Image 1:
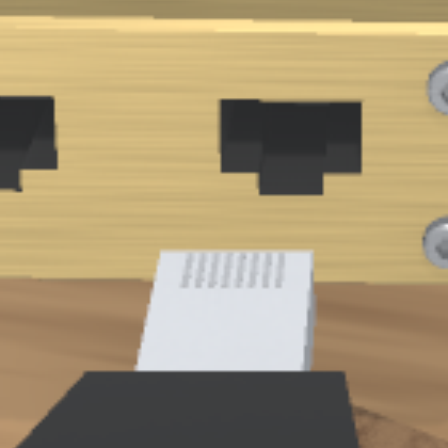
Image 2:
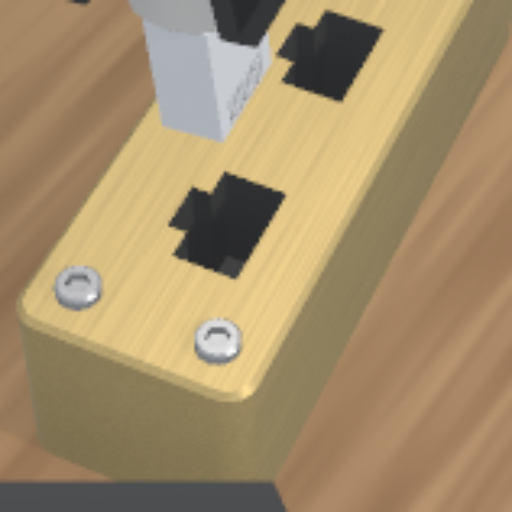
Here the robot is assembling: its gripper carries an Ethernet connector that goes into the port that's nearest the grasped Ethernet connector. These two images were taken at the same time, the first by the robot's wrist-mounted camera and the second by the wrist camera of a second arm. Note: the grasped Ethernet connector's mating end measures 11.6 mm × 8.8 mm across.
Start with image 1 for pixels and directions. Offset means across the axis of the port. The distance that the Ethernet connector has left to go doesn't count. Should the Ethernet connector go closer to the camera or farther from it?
Closer
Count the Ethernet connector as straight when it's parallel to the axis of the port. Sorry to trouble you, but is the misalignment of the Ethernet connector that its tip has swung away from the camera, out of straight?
No
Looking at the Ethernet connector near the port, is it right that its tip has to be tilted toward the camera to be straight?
No
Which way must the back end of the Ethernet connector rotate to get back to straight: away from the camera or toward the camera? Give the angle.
Toward the camera, 5.6°
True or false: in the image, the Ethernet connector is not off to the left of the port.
False
